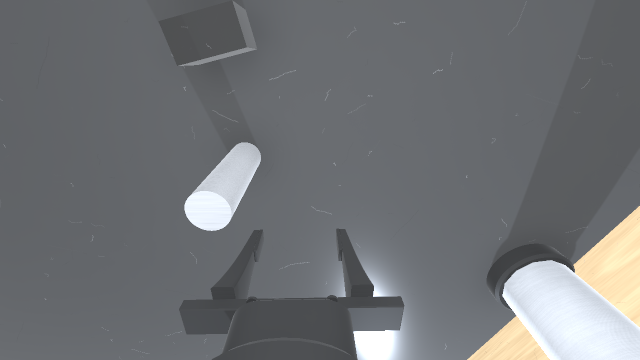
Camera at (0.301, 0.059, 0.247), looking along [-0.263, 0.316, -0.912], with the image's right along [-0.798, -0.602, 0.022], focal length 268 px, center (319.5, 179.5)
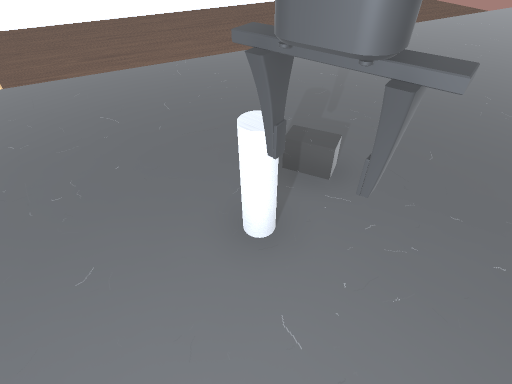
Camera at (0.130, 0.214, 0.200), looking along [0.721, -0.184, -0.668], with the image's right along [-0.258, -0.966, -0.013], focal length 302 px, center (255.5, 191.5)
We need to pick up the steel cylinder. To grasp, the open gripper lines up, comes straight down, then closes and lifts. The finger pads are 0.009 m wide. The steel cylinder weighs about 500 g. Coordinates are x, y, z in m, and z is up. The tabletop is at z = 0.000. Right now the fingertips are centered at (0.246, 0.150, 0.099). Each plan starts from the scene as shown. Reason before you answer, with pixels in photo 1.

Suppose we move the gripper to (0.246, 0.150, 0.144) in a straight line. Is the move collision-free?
Path of the gripper's tip: (299, 234) to (295, 287)
Height above the table: 0.099 m to 0.144 m
Nothing is in the way.
Answer: Yes.

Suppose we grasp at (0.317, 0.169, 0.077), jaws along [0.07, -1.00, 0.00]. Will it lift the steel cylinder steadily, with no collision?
Open fingertips: (188, 208) and (216, 155)
Their height above the table: 0.077 m
Way in: clear.
The fingers overlap it by 0.025 m from their tips.
They meet a corner or a slope.
That's too steep for friction to hold.
Answer: No.

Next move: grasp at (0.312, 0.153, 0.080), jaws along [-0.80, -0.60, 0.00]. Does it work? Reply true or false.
Open fingertips: (181, 172) and (253, 171)
Their height above the table: 0.080 m
Way in: clear.
The fingers overlap it by 0.023 m from their tips.
They only catch its edge, so the first finger pushes it aside.
Answer: false

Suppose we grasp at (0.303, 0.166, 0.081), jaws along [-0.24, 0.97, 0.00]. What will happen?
Open fingertips: (210, 221) and (229, 164)
Their height above the table: 0.081 m
Way in: clear.
The fingers overlap it by 0.021 m from their tips.
Width at the pads: 0.028 m
Once gripped, the pads press on it head-on.
Weight: about 500 g
Center of mass: (231, 178), 0.000 m horizontally from the middle of where it's gripped
The pads can hold that.
Answer: It's held firmly, and lifts cleanly.

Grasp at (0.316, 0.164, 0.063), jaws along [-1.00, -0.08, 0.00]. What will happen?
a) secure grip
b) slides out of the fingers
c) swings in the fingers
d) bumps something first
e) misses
Open fingertips: (181, 155) and (242, 187)
Their height above the table: 0.063 m
Way in: a finger hits the steel cylinder at (225, 220).
Answer: d

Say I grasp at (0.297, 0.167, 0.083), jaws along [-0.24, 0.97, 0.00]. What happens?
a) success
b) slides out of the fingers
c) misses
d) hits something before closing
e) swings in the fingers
Open fingertips: (216, 227) and (235, 171)
Their height above the table: 0.083 m
Way in: clear.
The fingers overlap it by 0.019 m from their tips.
Width at the pads: 0.028 m
Once gripped, the pads press on it about 5° from head-on.
Weight: about 500 g
Center of mass: (231, 178), 0.005 m horizontally from the middle of where it's gripped
The pads can hold that.
Answer: a
